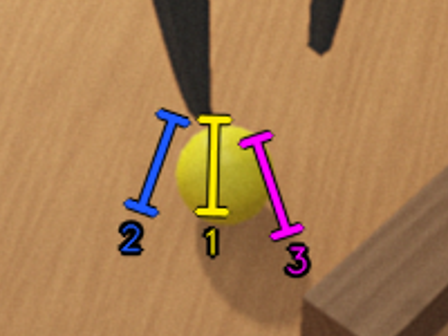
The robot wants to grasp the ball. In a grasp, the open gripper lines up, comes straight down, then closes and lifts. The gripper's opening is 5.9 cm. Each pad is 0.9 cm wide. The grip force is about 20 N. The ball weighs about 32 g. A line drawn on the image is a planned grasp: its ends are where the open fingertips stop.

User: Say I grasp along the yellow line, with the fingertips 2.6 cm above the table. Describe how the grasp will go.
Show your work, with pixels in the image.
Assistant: Open fingertips: [212, 212] and [214, 119]
Way in: clear.
The fingers overlap it by 2.1 cm from their tips.
Width at the pads: 4.5 cm
Once gripped, the pads press on it about 15° from head-on.
Weight: about 32 g
Center of mass: [225, 175], 0.6 cm horizontally from the middle of where it's gripped
The pads can hold that.
Answer: It's held firmly, and lifts cleanly.
